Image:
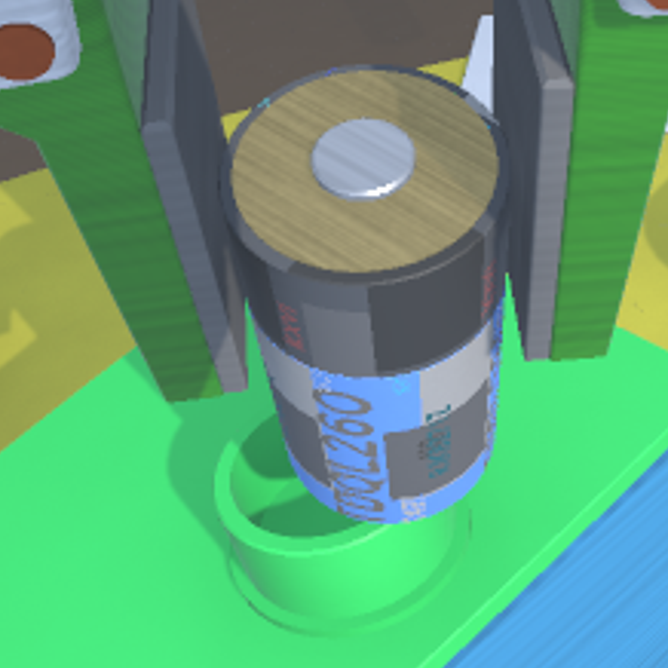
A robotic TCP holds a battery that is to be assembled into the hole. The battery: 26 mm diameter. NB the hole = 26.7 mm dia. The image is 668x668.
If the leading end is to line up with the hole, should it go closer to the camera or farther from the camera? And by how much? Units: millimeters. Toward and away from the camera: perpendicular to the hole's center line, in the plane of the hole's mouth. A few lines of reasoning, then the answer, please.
Leading end at (390, 428), hole at (322, 461)
Gap along the axis ≈ 11.9 mm
Pushed straight in, it lands at (409, 491)
Its miss has a component of 56.0 px closer to the camera
Scale that way ≈ 5.37 px/mm
Offset = 56.0 / 5.37 = 10.4 mm
=> farther, 10.4 mm
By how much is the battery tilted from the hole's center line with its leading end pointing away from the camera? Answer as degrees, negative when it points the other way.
+19
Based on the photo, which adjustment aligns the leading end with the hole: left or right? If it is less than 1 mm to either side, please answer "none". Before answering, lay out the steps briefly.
Leading end at (390, 428), hole at (322, 461)
Gap along the axis ≈ 11.9 mm
Pushed straight in, it lands at (409, 491)
Its miss has a component of 72.6 px right
Scale that way ≈ 7.48 px/mm
Offset = 72.6 / 7.48 = 9.7 mm
=> left
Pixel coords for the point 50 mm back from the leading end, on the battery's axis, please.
(363, 163)
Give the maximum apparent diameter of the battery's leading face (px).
209 px
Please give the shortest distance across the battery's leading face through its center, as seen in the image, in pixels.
183 px
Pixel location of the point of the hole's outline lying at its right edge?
(414, 430)
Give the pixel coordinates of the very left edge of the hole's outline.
(230, 492)
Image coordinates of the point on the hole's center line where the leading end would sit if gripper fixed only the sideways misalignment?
(299, 400)
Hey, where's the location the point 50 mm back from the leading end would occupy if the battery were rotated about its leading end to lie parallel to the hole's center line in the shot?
(283, 76)
